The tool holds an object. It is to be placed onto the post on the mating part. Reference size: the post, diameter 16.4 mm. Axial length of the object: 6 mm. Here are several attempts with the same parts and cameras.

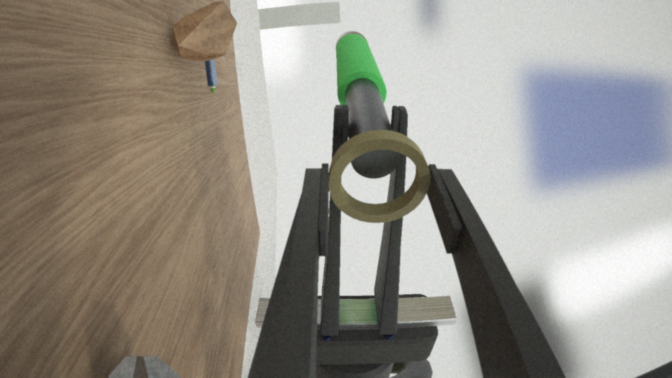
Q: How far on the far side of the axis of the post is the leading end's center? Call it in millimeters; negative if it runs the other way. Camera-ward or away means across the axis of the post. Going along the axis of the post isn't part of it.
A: 0.0
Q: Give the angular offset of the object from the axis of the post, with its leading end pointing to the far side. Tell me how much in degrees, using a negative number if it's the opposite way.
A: 0
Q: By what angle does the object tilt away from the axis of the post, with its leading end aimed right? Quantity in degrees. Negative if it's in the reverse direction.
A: 0

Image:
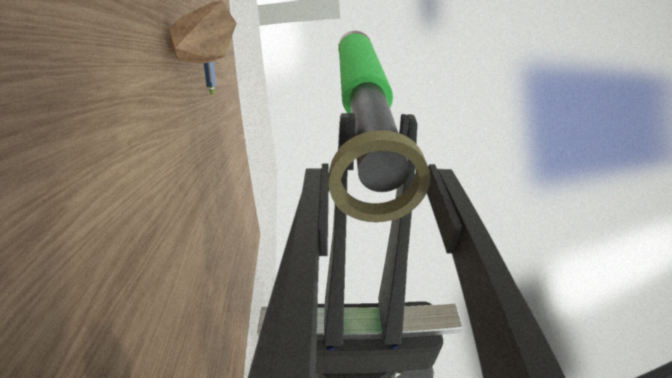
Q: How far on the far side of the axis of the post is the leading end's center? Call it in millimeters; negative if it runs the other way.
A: -0.7
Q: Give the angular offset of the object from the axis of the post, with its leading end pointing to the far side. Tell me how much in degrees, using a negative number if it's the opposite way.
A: -1
